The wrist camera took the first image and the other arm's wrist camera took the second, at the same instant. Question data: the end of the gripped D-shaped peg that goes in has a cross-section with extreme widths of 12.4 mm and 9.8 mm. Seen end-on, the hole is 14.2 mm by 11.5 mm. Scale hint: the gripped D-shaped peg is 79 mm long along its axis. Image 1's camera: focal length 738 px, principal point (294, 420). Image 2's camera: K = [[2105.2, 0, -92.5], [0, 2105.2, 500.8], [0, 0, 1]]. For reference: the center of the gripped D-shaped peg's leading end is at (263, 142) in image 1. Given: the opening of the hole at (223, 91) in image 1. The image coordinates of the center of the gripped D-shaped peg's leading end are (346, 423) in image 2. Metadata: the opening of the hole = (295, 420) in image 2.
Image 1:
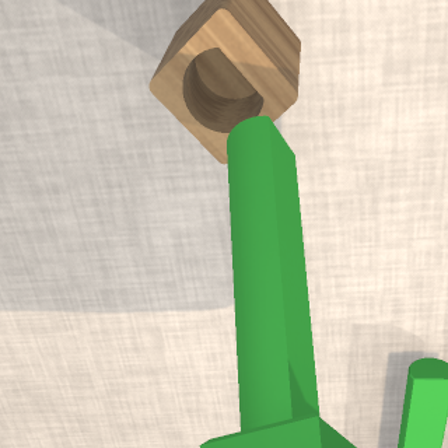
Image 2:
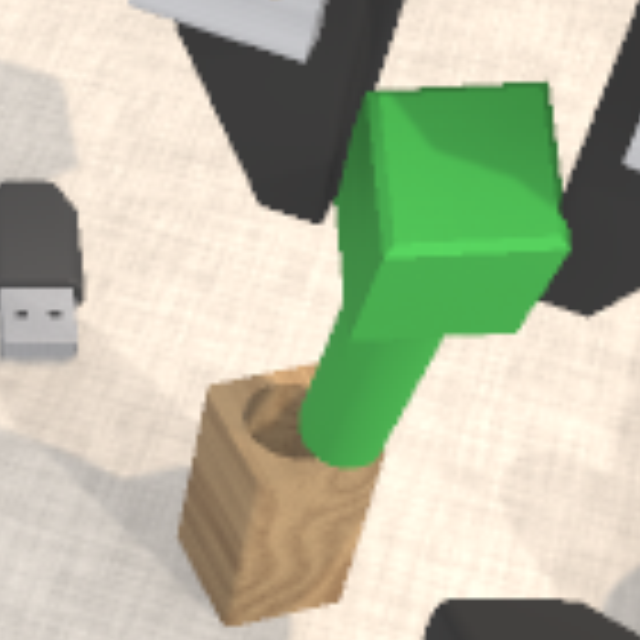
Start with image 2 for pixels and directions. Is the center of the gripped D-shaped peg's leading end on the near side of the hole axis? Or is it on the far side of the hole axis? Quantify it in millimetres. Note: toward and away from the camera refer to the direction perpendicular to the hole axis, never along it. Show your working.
Image 2: tip at (346, 423), hole at (295, 420)
Image 1: tip at (263, 142), hole at (223, 91)
Let g be the gap along the axis, d the offset away from image 2's camera, and s the offset to the right in image 2
s ≈ 6.5 mm
In image 2 it looks 1.2 mm out along the axis: 0.71 g + 0.71 d - 0.01 s = 1.2
In image 1 it looks 5.3 mm out along the axis: 0.33 g - 0.85 d - 0.41 s = 5.3
Solving: g = 8.0 mm, d = -6.3 mm
Final answer: 6.3 mm to the near side
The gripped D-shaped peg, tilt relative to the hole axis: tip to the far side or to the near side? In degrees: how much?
26° to the far side
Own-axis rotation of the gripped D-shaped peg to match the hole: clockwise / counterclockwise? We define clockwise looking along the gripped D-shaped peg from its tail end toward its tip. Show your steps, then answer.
Across its tip, its midline runs from (308, 425) to (383, 422)
Matched to the hole, that would run from (310, 435) to (381, 412)
So it's rolled about 16° clockwise
Final answer: Counterclockwise
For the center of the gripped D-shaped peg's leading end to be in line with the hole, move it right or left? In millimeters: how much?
6.5 mm left
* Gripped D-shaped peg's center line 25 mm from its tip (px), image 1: (272, 266)
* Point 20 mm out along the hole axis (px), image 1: (210, 136)
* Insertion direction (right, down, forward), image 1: [0.03, -0.67, 0.74]
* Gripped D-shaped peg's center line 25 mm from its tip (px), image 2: (377, 358)
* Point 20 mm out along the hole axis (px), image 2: (322, 313)
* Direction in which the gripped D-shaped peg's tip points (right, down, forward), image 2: [0.05, 0.27, 0.96]
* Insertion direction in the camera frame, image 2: [-0.04, 0.66, 0.75]
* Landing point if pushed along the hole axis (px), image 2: (334, 465)
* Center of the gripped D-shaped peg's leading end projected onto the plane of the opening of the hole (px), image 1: (266, 124)
